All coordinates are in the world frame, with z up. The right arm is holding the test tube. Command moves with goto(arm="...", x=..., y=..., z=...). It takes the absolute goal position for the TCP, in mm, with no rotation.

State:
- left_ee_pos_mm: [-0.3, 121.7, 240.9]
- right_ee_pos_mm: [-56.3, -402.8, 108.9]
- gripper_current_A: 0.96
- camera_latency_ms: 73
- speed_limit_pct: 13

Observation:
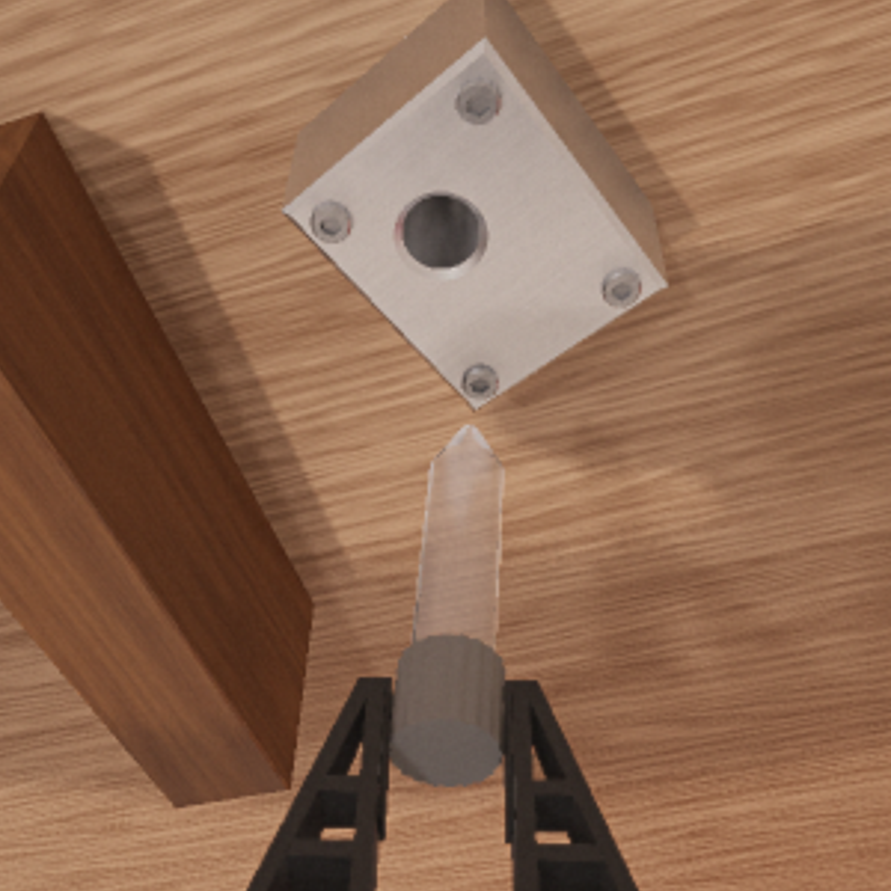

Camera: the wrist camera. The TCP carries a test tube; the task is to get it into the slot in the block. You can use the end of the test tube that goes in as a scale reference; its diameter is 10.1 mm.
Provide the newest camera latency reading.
73 ms
